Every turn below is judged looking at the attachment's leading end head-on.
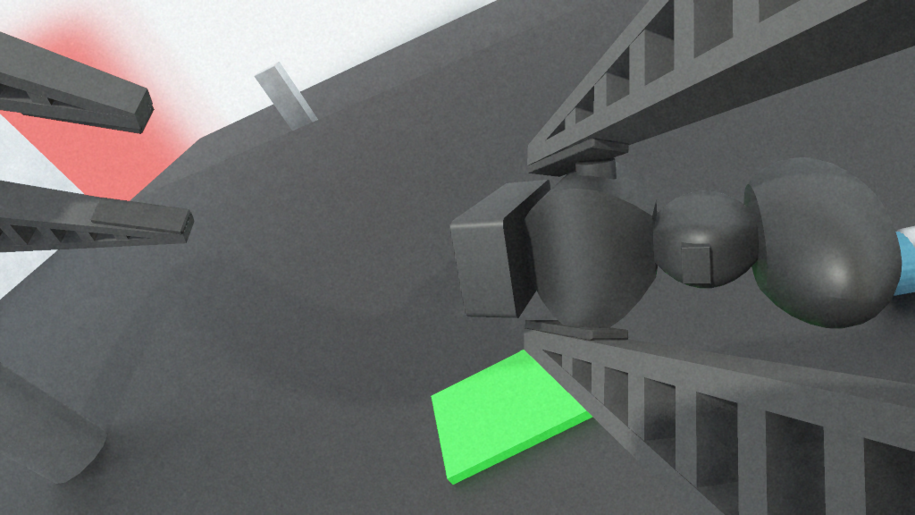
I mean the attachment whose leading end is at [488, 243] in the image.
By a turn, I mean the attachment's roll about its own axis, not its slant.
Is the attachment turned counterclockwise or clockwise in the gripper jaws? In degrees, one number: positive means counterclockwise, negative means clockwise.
-24
